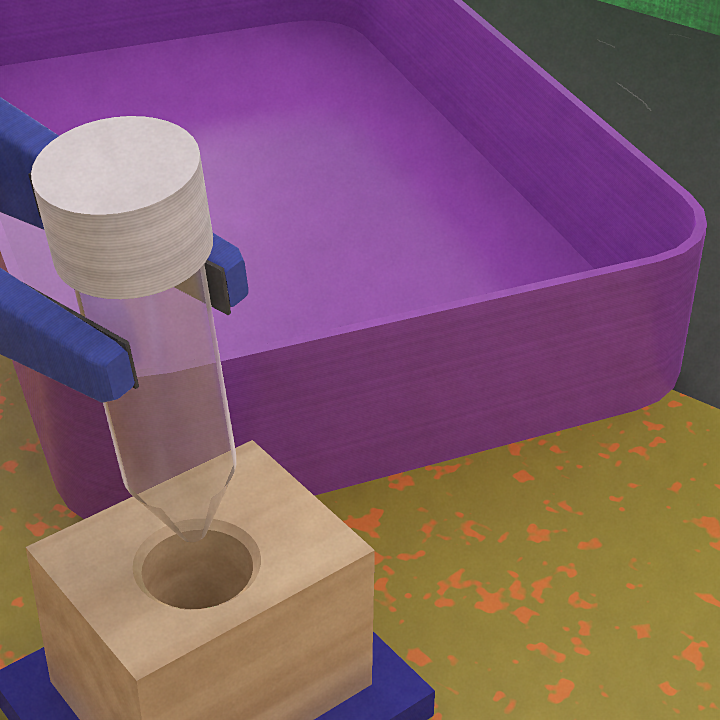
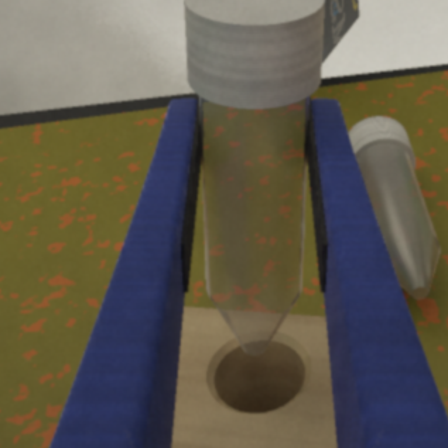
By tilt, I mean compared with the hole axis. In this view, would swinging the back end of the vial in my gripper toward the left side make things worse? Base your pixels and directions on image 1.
Yes
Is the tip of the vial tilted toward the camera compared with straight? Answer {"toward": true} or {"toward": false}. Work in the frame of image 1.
{"toward": false}
